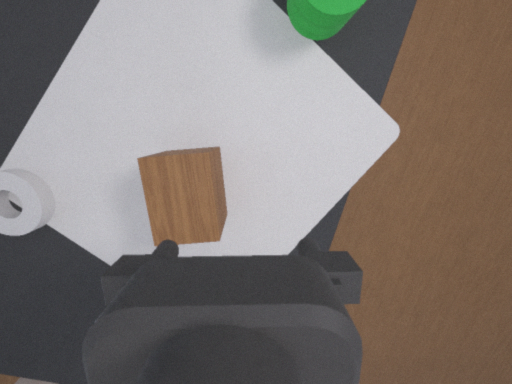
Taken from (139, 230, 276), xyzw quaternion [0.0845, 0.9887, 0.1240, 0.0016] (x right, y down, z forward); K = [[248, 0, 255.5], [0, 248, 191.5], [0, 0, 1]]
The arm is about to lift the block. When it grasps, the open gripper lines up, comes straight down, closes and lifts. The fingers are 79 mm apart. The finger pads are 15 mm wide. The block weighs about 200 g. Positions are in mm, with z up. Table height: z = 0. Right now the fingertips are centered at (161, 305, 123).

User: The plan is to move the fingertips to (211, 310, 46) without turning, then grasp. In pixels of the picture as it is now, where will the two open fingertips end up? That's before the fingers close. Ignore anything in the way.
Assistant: (152, 225) and (233, 224)

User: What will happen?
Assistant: It's held firmly, and lifts cleanly.

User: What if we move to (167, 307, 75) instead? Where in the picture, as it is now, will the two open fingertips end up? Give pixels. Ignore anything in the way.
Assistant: (188, 226) and (280, 224)

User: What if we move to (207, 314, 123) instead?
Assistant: (117, 271) and (232, 269)

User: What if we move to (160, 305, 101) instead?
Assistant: (189, 235) and (293, 233)

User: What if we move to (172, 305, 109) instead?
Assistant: (169, 242) and (278, 241)
